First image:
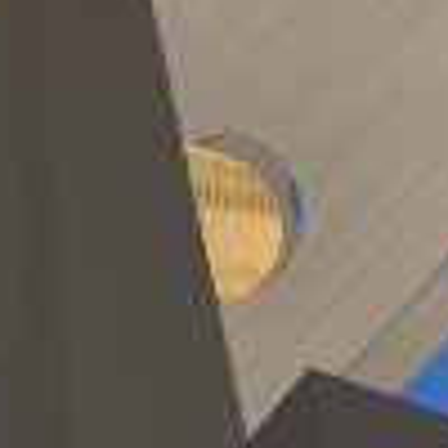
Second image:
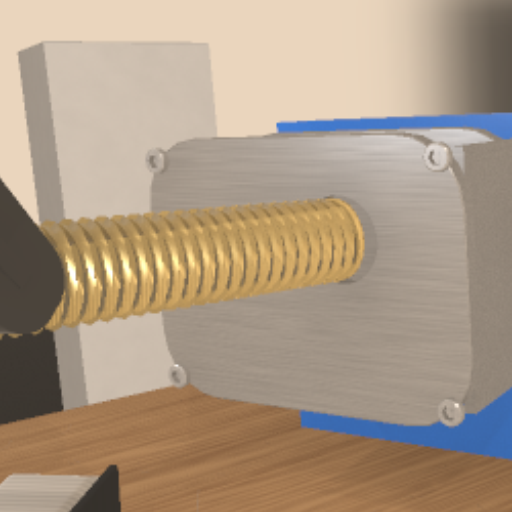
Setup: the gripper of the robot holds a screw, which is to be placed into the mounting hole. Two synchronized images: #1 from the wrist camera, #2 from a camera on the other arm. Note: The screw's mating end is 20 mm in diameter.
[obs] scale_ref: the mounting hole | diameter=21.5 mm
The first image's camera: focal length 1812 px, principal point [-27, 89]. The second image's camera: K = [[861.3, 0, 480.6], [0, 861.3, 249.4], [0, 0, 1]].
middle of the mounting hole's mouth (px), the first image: [230, 213]
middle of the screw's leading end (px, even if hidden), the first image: [212, 230]
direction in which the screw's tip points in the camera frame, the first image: [0.43, 0.14, 0.89]
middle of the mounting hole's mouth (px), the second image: [339, 240]
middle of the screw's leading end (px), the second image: [339, 239]
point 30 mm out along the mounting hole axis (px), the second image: [255, 262]
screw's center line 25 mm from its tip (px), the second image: [247, 250]
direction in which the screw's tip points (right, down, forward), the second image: [0.67, -0.11, 0.74]
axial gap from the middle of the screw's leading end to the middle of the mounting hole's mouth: 0.3 cm
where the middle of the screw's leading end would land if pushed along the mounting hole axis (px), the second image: [347, 236]
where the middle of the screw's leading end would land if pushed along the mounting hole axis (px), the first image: [224, 228]
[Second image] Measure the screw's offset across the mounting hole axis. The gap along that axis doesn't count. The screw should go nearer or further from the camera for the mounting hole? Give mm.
Further, 2 mm.
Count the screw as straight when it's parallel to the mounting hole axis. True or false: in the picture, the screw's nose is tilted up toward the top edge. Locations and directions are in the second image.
False
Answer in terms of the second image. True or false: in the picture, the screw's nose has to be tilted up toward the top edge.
True
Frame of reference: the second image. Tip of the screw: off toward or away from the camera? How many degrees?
Toward, 14°
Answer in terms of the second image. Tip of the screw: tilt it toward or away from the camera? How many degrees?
Away, 14°
